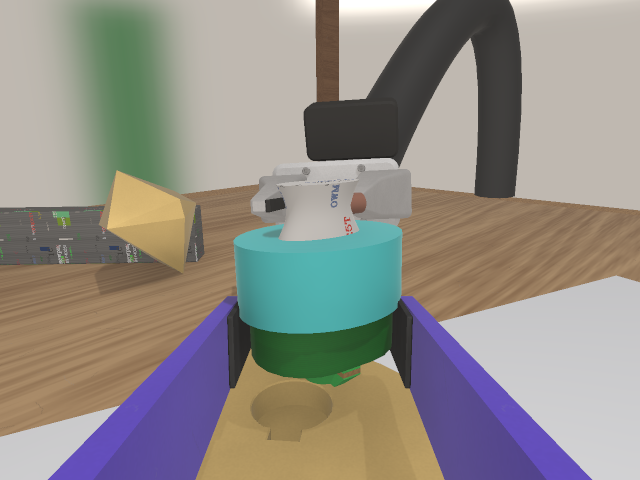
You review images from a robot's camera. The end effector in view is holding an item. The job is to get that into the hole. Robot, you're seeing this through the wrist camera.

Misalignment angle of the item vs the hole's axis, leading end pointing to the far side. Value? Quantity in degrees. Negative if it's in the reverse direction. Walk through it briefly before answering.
If it were straight, the item would be seen about 58° from end-on
It's seen about 60° from end-on
Its tail end leans 60 - 58 = 2° to the far side, so its leading end points to the near side
Answer: -2
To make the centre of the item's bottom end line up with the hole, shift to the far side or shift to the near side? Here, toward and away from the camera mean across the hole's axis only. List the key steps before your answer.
Leading end at (323, 373), hole at (292, 403)
Gap along the axis ≈ 11.5 mm
Pushed straight in, it lands at (324, 405)
Its miss has a component of 3.2 px to the near side
Scale that way ≈ 1.96 px/mm
Offset = 3.2 / 1.96 = 1.6 mm
Answer: far side
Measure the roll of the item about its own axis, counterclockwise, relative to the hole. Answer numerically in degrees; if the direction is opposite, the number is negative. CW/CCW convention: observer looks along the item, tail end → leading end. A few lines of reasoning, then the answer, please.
Across its leading end, its midline runs from (306, 379) to (340, 367)
Matched to the hole, that would run from (303, 372) to (344, 373)
So it's rolled about 37° counterclockwise
Answer: 37
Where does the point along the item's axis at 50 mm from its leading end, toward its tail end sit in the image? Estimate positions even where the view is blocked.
(319, 214)
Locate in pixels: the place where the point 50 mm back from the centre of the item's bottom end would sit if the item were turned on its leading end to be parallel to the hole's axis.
(322, 215)
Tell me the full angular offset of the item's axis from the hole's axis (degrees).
2°
